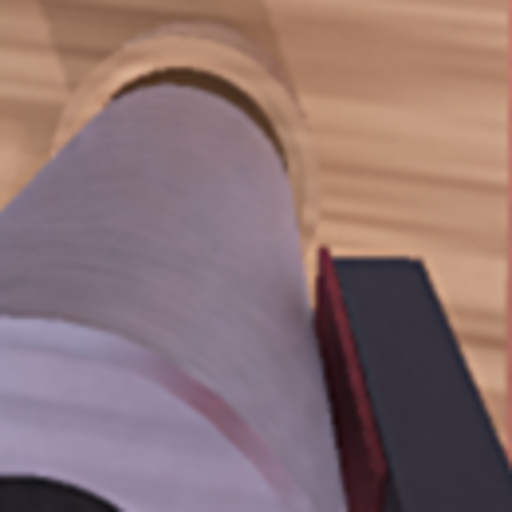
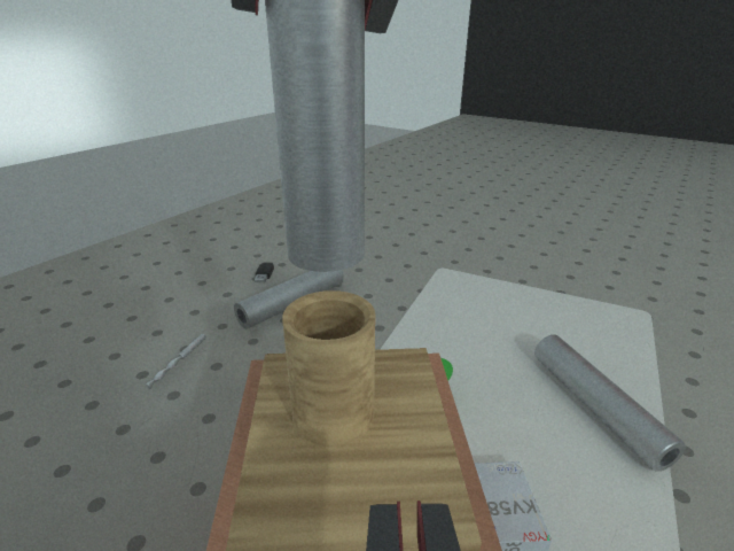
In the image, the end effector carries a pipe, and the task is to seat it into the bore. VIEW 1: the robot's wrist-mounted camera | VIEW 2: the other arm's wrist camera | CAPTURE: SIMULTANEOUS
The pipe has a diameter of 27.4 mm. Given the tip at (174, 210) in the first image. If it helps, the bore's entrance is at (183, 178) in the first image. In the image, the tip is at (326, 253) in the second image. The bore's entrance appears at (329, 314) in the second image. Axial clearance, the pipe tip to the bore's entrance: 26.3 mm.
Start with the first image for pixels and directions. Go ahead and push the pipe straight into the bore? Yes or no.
Yes. It's lined up and straight, so slide it straight in.
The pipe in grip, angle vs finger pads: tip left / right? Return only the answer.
Right
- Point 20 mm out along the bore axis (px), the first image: (177, 201)
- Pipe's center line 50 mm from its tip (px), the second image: (320, 106)
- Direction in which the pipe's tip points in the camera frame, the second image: [0.00, 0.87, 0.49]
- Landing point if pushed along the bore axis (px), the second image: (329, 314)
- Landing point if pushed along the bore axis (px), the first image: (183, 178)
